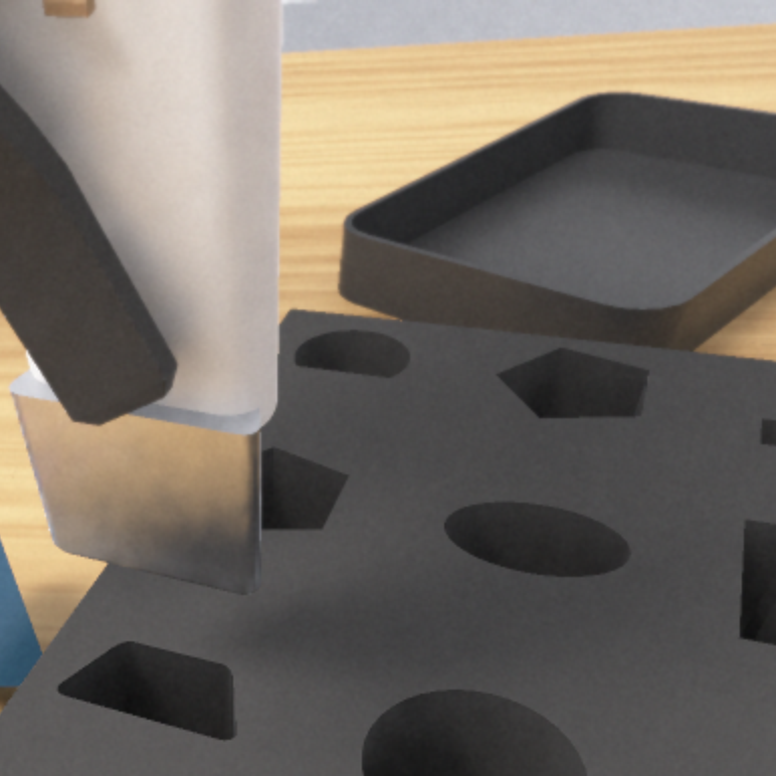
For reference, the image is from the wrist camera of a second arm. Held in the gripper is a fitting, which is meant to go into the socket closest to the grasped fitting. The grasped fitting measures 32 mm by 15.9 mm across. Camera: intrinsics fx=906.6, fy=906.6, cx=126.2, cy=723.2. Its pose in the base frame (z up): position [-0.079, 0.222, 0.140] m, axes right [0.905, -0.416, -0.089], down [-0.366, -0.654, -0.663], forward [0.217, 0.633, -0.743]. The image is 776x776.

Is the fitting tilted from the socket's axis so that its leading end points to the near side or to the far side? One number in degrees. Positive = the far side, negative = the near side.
9
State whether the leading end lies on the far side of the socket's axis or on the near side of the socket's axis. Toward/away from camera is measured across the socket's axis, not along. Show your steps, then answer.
Leading end at (170, 535), socket at (158, 683)
Gap along the axis ≈ 28.9 mm
Pushed straight in, it lands at (179, 674)
Its miss has a component of 7.6 px to the far side
Scale that way ≈ 4.21 px/mm
Offset = 7.6 / 4.21 = 1.8 mm
Answer: Far side
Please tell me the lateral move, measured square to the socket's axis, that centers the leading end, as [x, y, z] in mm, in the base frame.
[-4.1, -0.2, 0.0]
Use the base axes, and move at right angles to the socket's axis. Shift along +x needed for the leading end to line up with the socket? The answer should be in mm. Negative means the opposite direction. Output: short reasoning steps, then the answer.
Move right ≈ -3.6 mm, along [0.92, -0.40, 0.00]
Move to the far side ≈ -1.8 mm, along [0.40, 0.92, 0.00]
x: -3.6 × 0.92 + -1.8 × 0.4 = -4.0 mm
Answer: -4.0
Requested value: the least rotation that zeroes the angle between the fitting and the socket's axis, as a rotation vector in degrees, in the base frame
[-8, 6, 0]
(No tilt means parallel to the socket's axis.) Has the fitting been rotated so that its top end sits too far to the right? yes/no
no
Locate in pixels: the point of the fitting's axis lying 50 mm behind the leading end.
(126, 185)
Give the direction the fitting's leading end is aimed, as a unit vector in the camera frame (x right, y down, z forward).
[0.13, 0.53, 0.84]
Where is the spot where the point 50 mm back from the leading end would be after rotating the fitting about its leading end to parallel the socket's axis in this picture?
(145, 148)
